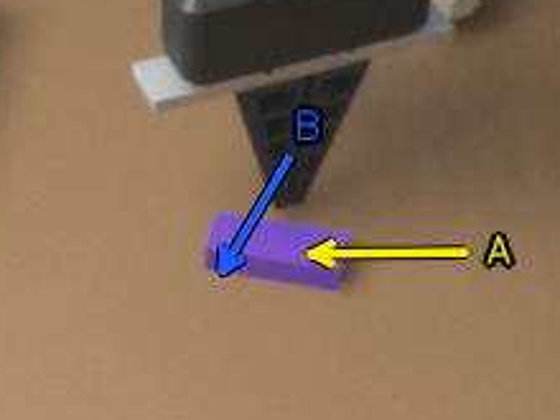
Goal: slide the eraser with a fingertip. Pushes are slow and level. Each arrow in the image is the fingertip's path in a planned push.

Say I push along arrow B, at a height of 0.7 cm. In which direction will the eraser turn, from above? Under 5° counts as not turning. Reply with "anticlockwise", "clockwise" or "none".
anticlockwise
